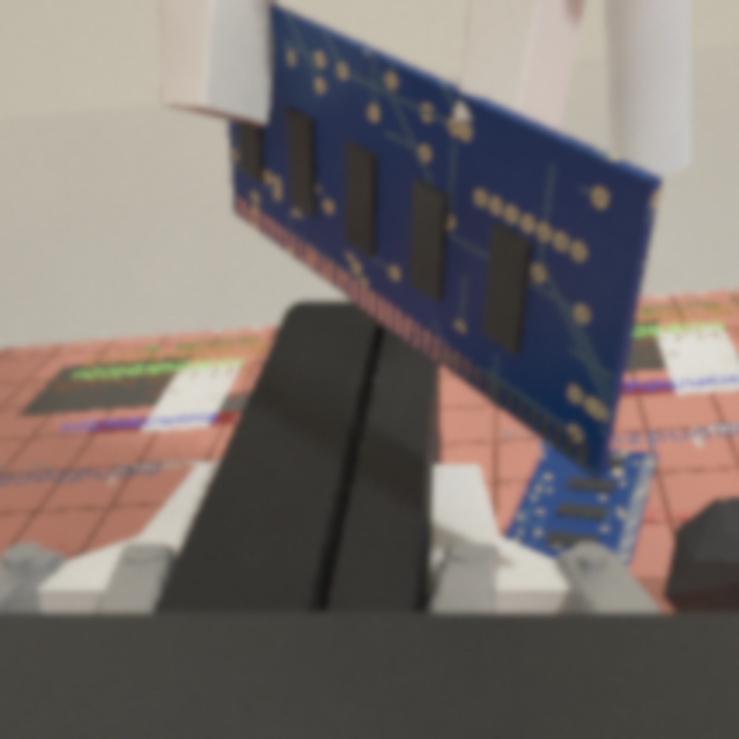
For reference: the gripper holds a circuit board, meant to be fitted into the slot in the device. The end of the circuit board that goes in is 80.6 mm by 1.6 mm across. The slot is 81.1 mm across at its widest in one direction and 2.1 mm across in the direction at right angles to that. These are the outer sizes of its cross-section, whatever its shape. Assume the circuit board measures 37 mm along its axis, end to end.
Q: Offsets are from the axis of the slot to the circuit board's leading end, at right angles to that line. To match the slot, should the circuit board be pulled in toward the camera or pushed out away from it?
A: Pulled in
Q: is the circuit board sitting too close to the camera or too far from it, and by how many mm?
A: too far from the camera, 4.5 mm
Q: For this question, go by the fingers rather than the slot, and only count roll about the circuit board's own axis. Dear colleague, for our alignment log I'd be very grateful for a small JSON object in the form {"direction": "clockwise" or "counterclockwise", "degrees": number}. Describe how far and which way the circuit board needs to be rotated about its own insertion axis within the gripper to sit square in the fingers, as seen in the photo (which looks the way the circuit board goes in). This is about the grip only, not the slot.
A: {"direction": "counterclockwise", "degrees": 23.5}
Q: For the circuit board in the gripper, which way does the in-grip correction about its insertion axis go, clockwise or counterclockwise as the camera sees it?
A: counterclockwise
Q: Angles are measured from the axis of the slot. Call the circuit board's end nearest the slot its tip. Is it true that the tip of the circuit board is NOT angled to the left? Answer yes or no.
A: no
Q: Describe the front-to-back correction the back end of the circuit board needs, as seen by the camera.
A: Leaning away from the camera
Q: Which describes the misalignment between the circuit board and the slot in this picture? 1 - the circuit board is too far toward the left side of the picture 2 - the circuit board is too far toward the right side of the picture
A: 2
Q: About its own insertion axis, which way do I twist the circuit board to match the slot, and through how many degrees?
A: Clockwise, through 42.1 degrees.
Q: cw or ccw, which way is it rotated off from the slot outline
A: ccw
